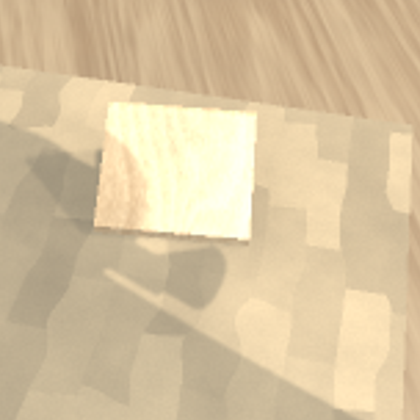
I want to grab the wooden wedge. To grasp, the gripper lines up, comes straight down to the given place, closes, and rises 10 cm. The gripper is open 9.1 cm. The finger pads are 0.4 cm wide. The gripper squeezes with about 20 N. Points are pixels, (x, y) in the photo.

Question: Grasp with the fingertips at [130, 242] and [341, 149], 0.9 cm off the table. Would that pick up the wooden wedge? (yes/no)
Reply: no
